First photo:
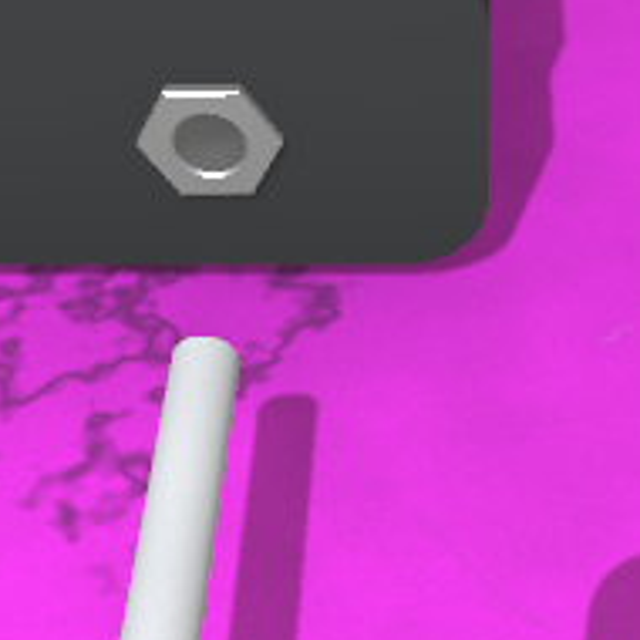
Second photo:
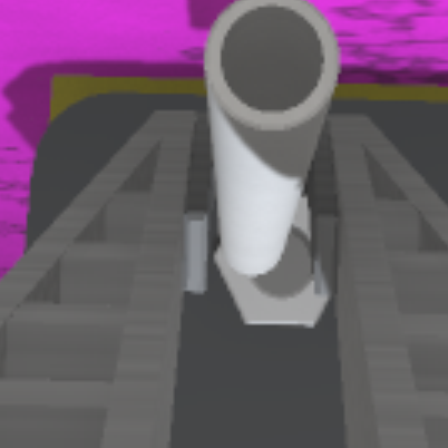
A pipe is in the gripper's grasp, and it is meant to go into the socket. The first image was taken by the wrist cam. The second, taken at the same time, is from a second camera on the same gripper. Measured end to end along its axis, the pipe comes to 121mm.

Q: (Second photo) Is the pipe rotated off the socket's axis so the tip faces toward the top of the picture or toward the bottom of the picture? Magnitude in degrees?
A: 0 deg
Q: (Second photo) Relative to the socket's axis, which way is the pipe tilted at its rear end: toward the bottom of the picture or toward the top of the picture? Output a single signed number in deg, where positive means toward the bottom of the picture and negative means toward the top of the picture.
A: 0
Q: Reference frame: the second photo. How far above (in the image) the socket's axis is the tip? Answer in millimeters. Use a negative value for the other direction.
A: -1
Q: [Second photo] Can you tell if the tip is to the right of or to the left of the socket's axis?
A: left
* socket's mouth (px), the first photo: (209, 146)
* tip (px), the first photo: (206, 360)
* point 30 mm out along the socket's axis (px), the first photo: (183, 289)
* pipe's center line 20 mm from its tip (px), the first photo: (185, 485)
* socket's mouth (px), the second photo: (281, 258)
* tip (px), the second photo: (252, 239)
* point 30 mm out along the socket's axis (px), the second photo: (286, 241)
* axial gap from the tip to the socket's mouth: 44 mm
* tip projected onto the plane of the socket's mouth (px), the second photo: (250, 265)
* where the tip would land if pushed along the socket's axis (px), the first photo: (241, 139)
